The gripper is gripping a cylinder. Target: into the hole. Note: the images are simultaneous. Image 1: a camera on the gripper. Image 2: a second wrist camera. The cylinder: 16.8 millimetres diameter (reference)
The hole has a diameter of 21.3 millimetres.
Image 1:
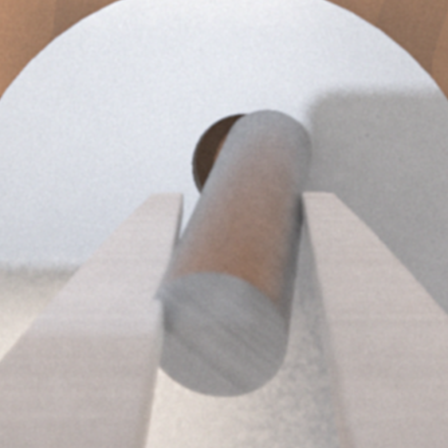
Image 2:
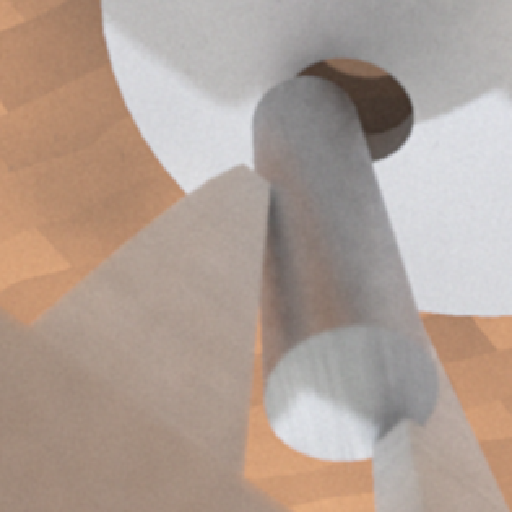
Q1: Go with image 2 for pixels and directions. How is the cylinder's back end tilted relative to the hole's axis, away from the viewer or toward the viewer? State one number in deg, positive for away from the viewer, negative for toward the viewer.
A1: -15
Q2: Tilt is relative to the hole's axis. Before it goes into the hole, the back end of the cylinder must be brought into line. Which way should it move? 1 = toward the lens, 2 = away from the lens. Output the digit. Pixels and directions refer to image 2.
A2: 2
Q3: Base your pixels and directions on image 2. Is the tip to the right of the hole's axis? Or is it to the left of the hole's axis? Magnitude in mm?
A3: 6 mm left
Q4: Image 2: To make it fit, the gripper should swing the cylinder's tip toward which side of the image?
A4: Right
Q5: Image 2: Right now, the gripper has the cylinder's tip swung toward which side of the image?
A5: Left
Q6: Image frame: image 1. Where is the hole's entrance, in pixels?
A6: [243, 165]
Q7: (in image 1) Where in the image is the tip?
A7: [268, 150]
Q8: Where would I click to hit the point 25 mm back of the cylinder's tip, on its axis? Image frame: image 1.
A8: [251, 208]
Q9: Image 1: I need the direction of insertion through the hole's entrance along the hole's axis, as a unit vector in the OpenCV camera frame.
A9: [0.05, 0.05, 1.00]
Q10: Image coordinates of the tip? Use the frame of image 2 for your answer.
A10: [304, 125]
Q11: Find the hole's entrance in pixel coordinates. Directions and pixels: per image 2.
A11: [348, 113]
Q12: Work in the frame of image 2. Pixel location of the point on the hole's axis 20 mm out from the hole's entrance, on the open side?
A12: [325, 195]
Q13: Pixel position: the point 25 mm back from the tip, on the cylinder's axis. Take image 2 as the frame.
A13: [320, 211]
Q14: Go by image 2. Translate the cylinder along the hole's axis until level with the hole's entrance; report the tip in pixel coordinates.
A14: [311, 105]
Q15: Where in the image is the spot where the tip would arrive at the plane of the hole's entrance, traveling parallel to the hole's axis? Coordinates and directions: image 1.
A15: [268, 148]
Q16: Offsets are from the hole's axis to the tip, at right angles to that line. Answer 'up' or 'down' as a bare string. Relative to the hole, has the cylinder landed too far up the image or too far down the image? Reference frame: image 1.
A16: up
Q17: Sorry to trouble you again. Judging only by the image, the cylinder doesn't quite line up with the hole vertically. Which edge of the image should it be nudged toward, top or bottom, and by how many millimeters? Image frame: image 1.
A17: Bottom, 3 mm
